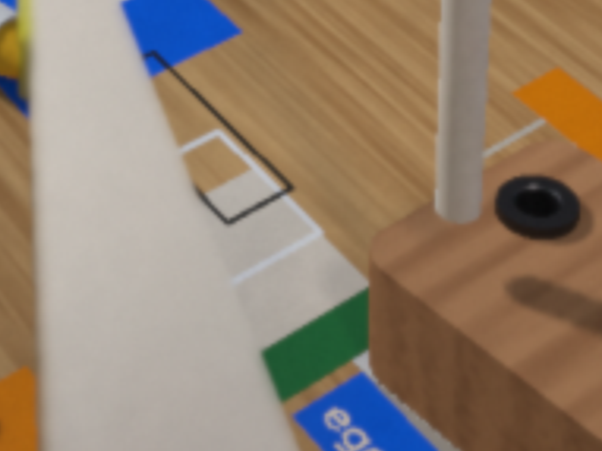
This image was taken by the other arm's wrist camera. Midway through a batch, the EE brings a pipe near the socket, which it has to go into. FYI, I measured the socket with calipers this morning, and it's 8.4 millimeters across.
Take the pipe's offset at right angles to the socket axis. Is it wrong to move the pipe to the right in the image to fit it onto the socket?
No

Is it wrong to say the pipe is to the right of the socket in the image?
Yes

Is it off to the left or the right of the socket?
left

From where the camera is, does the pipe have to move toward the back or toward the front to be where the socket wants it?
back

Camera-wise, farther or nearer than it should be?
Nearer

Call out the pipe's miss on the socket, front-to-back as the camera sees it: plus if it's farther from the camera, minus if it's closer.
-16.9 mm
